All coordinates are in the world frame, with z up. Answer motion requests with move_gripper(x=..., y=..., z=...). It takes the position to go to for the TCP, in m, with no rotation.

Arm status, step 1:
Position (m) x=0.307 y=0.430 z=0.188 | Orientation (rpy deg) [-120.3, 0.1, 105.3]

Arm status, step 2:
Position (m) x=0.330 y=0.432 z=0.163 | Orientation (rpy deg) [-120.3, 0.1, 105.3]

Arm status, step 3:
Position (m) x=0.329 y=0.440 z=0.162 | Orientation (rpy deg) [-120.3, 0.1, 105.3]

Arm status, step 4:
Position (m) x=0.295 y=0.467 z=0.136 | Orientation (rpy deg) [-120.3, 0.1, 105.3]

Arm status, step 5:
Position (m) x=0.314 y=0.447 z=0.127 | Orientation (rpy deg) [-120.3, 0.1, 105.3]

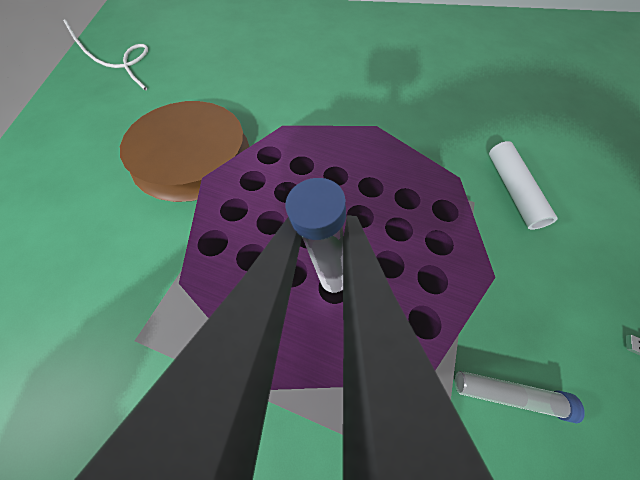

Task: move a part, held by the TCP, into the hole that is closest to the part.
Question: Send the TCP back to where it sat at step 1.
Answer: move_gripper(x=0.307, y=0.430, z=0.188)
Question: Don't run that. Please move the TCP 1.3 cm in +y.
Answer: move_gripper(x=0.314, y=0.460, z=0.127)
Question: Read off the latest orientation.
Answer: [-120.3, 0.1, 105.3]
